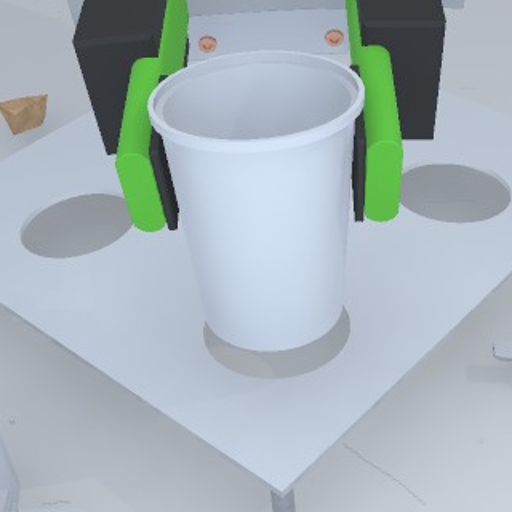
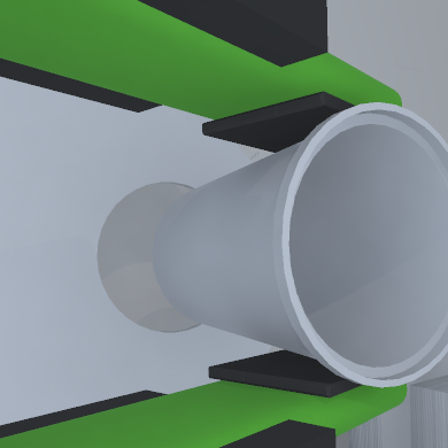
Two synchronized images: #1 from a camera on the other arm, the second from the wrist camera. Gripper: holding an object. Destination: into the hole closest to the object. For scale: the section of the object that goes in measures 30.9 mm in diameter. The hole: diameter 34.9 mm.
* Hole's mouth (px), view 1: [276, 326]
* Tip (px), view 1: [273, 304]
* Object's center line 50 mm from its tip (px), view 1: [256, 101]
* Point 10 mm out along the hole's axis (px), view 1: [273, 293]
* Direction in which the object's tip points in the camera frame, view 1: [0.05, 0.63, 0.77]
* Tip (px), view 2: [220, 255]
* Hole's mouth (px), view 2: [174, 257]
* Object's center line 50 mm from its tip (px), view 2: [385, 246]
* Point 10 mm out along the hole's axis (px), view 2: [194, 256]
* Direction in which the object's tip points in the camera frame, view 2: [-0.62, 0.00, 0.78]
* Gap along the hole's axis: 12 mm
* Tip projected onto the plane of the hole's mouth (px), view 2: [196, 257]
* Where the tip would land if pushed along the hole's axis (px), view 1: [276, 341]

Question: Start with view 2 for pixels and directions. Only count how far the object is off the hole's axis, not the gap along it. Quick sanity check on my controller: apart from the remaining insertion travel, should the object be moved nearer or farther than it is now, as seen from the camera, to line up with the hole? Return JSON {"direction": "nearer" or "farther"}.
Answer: {"direction": "nearer"}

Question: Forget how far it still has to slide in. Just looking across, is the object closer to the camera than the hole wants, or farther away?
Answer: farther away

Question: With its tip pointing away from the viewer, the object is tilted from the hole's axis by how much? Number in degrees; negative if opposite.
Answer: 1

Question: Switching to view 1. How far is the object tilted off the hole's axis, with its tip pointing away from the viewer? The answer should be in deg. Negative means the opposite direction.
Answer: -1

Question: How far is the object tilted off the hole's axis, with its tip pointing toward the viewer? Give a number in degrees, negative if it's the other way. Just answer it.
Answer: 1
